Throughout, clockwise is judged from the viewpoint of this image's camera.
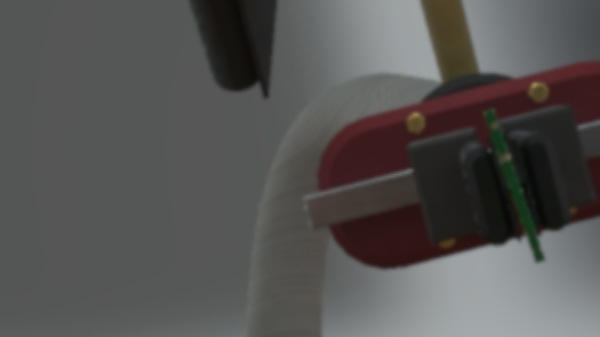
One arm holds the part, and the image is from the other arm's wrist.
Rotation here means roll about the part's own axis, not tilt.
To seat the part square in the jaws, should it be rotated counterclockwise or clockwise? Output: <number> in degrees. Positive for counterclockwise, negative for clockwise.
-5

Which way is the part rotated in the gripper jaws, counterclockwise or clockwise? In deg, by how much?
5° counterclockwise

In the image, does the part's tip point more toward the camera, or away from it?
toward
